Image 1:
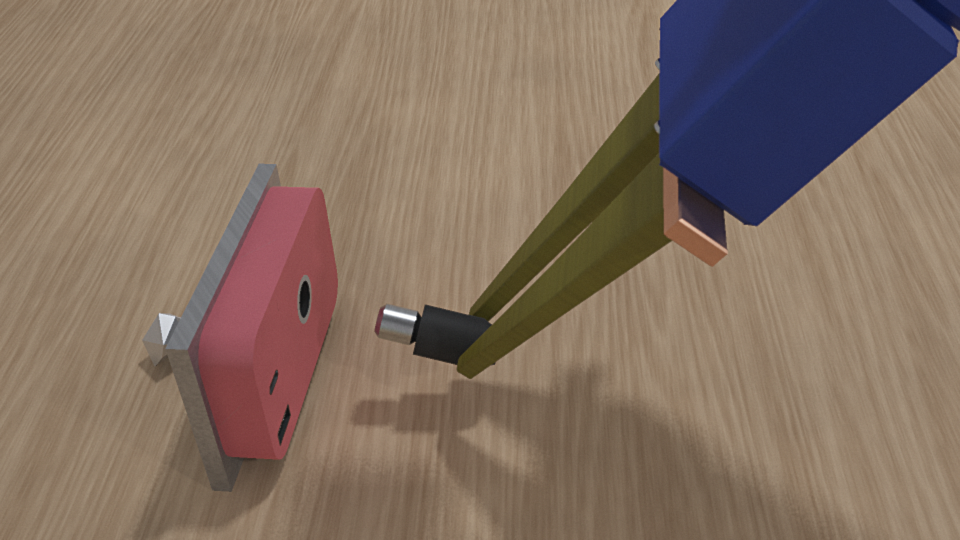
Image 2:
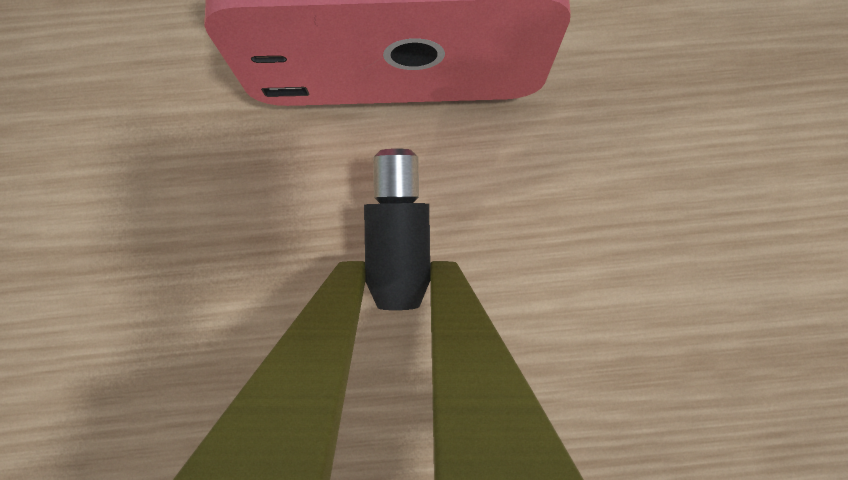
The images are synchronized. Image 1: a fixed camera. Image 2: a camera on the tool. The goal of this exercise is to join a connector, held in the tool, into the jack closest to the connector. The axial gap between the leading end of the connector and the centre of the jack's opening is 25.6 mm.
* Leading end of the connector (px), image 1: (377, 319)
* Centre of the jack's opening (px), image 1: (304, 299)
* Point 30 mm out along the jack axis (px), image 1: (392, 303)
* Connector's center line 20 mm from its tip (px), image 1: (436, 333)
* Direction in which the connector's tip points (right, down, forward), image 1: [-0.97, -0.24, -0.04]
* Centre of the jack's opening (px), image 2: (414, 54)
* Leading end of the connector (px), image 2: (395, 150)
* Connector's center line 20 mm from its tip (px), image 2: (397, 227)
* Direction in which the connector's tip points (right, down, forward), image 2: [-0.02, -1.00, -0.04]
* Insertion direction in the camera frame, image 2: [-0.03, -0.98, 0.21]
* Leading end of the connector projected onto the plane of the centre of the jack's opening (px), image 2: (394, 60)
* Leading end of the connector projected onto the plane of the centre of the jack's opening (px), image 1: (301, 316)
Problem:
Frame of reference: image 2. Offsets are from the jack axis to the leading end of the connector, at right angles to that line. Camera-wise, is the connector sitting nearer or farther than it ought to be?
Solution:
farther
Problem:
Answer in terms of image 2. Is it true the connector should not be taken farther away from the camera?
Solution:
Yes
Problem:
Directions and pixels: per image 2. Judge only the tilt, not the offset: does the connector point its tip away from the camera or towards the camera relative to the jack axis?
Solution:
Towards
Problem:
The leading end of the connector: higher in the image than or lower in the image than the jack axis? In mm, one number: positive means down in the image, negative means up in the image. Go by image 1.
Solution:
6
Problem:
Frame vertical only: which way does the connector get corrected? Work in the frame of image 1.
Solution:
Toward the top
